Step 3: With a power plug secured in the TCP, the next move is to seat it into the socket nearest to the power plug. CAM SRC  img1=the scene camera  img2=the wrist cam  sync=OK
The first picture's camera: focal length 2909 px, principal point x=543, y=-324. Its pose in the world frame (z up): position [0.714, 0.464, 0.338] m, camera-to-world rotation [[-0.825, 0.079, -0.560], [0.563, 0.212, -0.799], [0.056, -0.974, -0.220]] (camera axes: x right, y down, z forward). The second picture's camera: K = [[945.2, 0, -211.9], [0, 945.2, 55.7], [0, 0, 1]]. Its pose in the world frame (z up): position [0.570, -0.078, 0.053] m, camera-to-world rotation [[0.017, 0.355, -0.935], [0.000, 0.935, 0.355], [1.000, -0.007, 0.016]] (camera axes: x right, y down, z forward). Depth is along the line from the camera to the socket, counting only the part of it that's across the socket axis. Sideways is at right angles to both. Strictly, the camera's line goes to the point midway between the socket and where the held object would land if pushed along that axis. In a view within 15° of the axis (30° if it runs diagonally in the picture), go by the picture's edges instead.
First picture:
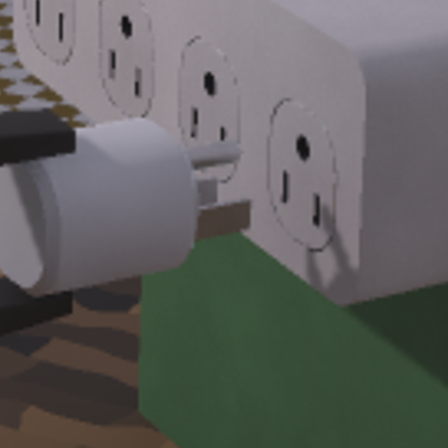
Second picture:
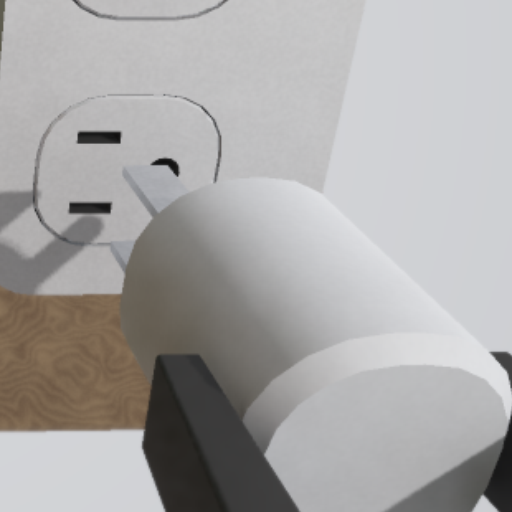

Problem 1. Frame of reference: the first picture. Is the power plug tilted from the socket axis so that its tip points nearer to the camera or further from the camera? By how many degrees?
3 degrees further

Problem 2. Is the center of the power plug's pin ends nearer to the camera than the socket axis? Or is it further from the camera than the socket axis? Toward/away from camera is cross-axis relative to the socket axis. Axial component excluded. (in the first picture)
further

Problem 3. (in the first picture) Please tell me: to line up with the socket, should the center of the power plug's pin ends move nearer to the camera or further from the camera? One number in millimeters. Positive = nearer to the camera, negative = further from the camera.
1
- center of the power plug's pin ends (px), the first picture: x=234, y=177
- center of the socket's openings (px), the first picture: x=301, y=175
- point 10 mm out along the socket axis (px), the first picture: x=257, y=184
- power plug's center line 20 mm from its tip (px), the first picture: x=145, y=194
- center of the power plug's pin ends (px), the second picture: x=171, y=205
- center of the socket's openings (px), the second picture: x=126, y=173
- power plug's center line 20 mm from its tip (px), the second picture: x=237, y=291
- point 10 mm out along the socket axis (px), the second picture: x=149, y=204
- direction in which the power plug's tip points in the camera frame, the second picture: [-0.05, -0.40, 0.92]
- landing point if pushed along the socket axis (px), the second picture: x=136, y=161
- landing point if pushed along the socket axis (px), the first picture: x=296, y=165
